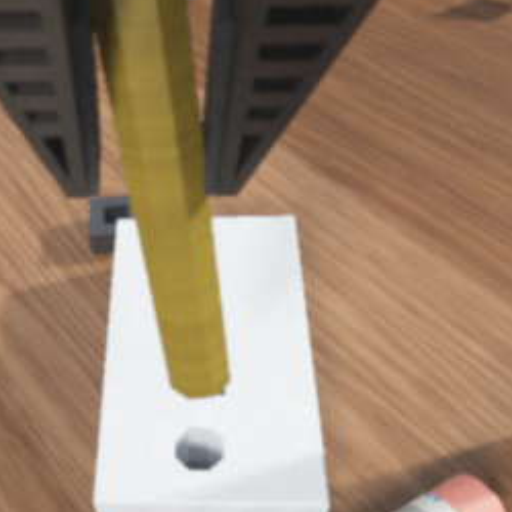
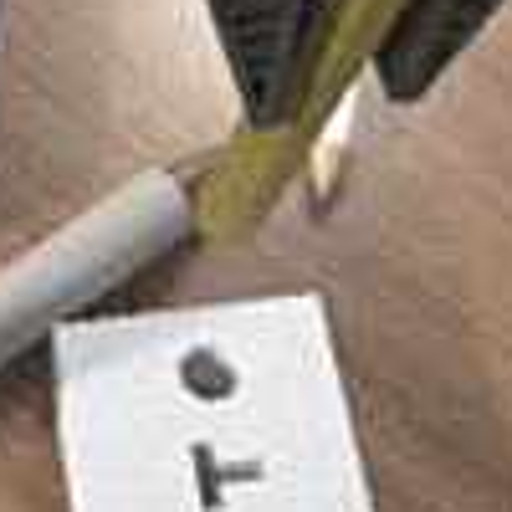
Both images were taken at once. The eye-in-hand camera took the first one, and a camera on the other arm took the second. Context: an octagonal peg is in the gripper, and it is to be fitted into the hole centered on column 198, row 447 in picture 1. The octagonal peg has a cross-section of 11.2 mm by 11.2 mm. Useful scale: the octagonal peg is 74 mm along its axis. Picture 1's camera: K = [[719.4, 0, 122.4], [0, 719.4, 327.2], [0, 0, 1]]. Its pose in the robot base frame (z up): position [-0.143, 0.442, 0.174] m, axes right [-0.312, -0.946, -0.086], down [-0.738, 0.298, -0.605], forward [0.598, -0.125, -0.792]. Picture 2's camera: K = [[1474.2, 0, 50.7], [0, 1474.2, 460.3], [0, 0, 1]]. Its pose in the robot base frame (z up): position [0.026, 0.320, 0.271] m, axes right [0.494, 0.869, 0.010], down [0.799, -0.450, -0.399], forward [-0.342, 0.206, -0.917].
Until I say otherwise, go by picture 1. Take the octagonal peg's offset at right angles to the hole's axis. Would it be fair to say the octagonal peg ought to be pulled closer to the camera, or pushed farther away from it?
pushed
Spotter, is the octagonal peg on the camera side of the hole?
Yes
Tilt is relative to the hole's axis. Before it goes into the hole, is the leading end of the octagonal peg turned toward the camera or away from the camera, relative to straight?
toward
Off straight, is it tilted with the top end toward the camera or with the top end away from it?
Top away
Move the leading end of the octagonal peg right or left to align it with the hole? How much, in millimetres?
left, 0.3 mm
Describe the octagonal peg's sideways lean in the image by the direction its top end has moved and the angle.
Left, 6°
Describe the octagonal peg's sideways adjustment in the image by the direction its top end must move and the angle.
Right, 6°
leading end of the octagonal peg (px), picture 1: (199, 375)
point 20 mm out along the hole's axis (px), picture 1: (198, 402)
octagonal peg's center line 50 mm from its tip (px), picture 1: (159, 131)
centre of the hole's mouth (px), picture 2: (211, 371)
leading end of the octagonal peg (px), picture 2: (228, 216)
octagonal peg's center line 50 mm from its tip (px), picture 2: (322, 54)
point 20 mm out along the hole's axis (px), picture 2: (223, 320)
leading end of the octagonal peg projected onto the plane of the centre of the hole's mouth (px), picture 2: (202, 336)
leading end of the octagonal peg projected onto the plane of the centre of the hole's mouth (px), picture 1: (200, 476)
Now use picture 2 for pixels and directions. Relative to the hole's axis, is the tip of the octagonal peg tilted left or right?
left
